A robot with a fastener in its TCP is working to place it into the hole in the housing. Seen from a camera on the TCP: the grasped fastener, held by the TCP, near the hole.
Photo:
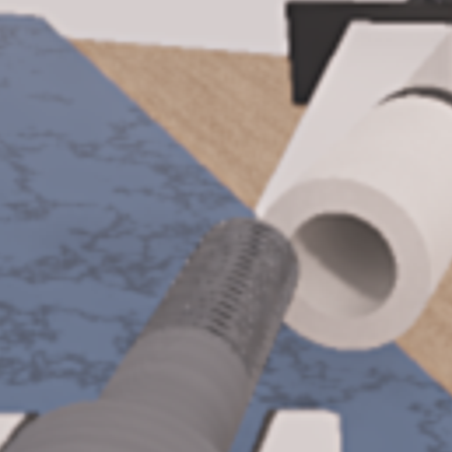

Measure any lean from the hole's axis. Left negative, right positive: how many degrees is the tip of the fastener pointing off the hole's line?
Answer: -10°

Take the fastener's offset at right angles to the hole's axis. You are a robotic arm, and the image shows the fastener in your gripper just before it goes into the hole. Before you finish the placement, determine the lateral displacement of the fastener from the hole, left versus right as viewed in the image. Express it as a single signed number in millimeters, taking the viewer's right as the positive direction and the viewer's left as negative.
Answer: -9.8 mm

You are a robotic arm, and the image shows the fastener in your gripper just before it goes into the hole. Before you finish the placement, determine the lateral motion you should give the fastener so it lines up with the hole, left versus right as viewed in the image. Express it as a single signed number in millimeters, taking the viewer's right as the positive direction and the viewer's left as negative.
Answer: +9.8 mm

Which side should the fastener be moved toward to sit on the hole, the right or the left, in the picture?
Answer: right
